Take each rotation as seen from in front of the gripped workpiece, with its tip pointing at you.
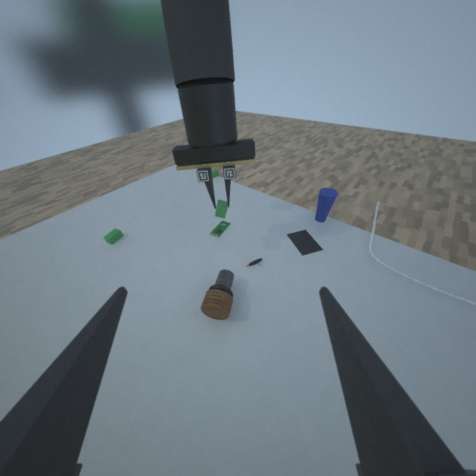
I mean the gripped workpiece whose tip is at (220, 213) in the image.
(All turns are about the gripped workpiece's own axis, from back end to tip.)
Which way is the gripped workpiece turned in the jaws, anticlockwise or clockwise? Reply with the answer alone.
clockwise

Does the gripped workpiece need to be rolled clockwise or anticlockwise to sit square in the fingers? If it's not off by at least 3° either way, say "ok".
anticlockwise
